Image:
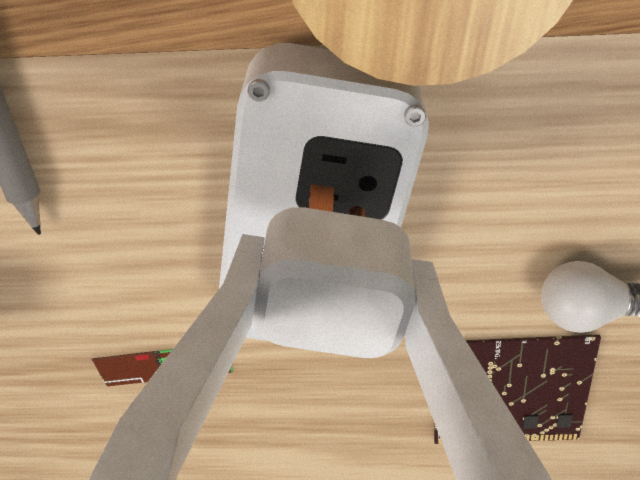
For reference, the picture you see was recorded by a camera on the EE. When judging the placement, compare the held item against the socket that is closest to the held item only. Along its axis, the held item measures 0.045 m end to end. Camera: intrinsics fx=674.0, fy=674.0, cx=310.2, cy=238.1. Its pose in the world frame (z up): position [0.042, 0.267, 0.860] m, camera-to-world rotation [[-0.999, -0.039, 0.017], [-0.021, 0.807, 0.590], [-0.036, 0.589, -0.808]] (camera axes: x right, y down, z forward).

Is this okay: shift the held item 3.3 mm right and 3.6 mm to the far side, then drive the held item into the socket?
No. That move goes the wrong way. Move the held item 3.3 mm right and 3.6 mm to the near side. Then slide it straight in.
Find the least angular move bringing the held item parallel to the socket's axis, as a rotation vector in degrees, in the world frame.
[2, -1, 0]
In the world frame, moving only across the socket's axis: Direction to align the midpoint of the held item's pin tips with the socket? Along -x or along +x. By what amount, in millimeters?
3.1 mm -x
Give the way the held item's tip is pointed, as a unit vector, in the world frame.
[-0.02, -0.03, -1.00]
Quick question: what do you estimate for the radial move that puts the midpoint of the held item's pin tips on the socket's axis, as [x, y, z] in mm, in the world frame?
[-3.1, -3.7, 0.0]
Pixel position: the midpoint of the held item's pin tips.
[336, 208]
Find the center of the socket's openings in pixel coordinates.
[347, 180]
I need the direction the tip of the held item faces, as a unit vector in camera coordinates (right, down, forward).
[0.05, -0.61, 0.79]
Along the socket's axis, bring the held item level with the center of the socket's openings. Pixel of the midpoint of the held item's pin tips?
[336, 191]
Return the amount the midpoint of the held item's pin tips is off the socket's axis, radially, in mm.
4.9
